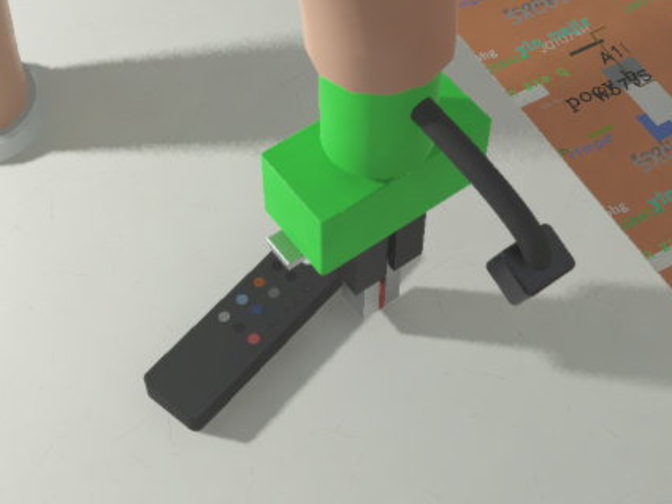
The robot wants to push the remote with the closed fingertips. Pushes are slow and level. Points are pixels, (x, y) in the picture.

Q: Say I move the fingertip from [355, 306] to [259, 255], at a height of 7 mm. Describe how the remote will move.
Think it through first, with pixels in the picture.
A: In the picture, it goes mostly left.
The center of mass is at [261, 313].
The push's line passes above the center of mass.
Pushing left, above the center of mass, turns it counterclockwise.
Answer: It slides, and turns counterclockwise by about 40° (seen from above).
